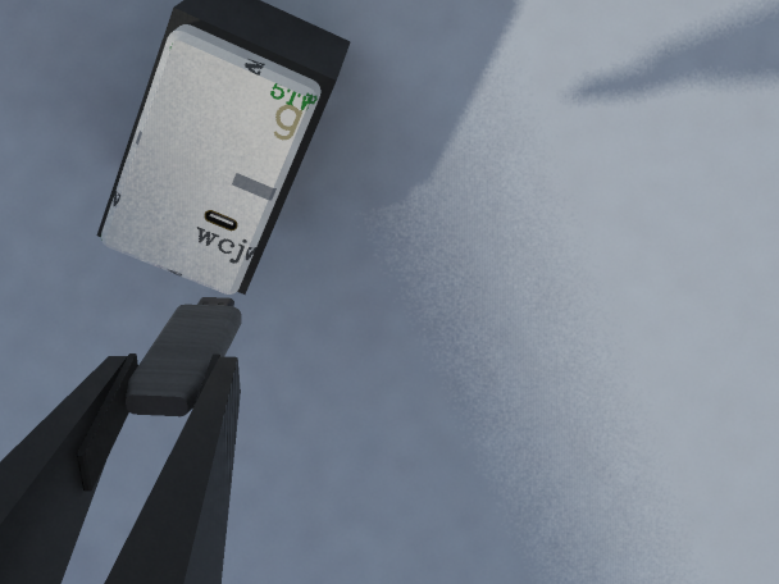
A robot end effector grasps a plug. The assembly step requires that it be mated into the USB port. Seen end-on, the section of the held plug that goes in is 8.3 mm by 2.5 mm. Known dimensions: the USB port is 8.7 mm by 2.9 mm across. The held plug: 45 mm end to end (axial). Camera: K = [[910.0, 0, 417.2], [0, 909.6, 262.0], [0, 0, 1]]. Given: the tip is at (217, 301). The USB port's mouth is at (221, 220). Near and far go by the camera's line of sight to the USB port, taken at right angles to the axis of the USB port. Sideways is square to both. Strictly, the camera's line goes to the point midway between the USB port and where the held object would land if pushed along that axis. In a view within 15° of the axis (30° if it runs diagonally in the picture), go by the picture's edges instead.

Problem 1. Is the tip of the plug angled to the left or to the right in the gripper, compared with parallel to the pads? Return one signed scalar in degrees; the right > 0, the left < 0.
4

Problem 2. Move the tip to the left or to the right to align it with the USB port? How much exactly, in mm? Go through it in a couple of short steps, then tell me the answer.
Tip at (217, 301), USB port at (221, 220)
Gap along the axis ≈ 38.9 mm
Pushed straight in, it lands at (247, 235)
Its miss has a component of 30.0 px to the right
Scale that way ≈ 3.74 px/mm
Offset = 30.0 / 3.74 = 8.0 mm
So: Left, 8.0 mm

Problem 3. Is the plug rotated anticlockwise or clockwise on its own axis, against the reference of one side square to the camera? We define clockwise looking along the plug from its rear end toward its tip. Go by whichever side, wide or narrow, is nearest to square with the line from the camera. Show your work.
Across its tip, its midline runs from (200, 301) to (234, 302)
Square to the camera, that would run from (202, 293) to (232, 310)
So it's rolled about 31° anticlockwise
So: Anticlockwise

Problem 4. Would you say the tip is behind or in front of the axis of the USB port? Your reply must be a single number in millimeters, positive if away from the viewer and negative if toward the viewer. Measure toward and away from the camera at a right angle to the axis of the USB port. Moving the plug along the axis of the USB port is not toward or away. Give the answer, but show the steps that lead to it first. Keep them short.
Tip at (217, 301), USB port at (221, 220)
Gap along the axis ≈ 38.9 mm
Pushed straight in, it lands at (247, 235)
Its miss has a component of 2.3 px away from the viewer
Scale that way ≈ 3.3 px/mm
Offset = 2.3 / 3.3 = 0.7 mm
So: 0.7

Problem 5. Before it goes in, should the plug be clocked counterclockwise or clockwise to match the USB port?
clockwise

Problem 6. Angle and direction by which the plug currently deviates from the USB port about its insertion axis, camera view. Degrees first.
24° counterclockwise

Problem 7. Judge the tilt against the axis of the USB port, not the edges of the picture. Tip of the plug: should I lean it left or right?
Left.
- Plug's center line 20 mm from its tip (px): (193, 342)
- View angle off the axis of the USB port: 26 deg
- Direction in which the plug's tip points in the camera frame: [0.06, -0.40, 0.91]
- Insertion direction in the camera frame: [0.01, -0.43, 0.90]
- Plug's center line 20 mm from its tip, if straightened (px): (198, 345)
